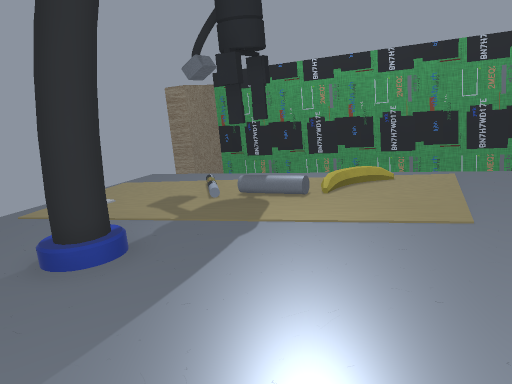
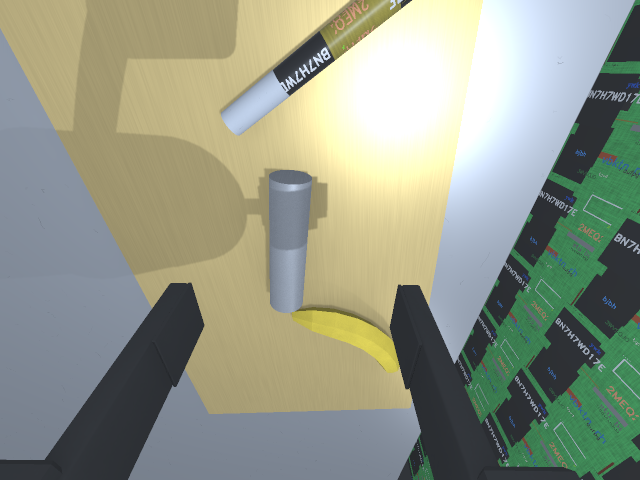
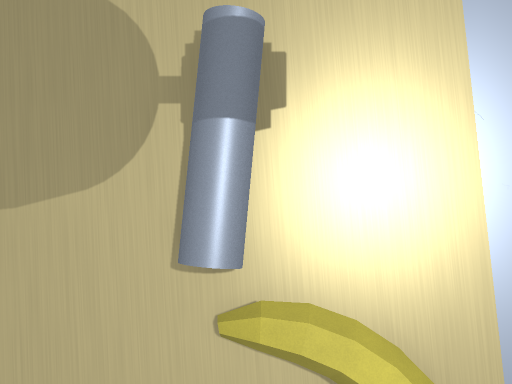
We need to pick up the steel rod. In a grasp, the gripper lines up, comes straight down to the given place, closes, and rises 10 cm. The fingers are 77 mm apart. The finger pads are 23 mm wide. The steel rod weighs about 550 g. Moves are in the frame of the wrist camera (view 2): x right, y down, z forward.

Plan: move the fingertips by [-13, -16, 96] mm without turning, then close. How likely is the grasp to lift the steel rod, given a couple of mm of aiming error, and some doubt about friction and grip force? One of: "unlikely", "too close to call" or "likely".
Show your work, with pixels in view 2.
Open fingertips: [237, 253] and [341, 254]
Their height above the table: 22 mm
Way in: clear.
The fingers overlap it by 6 mm from their tips.
They meet a corner or a slope.
That's too steep for friction to hold.
Answer: unlikely

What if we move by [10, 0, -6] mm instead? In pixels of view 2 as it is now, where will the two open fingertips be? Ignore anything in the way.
[219, 308] and [424, 310]

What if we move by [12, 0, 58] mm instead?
[260, 282] and [387, 283]

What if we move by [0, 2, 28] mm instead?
[223, 296] and [378, 297]

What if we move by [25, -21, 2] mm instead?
[262, 252] and [454, 253]

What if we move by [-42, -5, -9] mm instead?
[70, 298] and [282, 300]

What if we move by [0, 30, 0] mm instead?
[198, 380] and [393, 382]

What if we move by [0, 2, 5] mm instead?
[203, 305] and [390, 307]

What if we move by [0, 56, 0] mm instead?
[198, 446] and [393, 449]
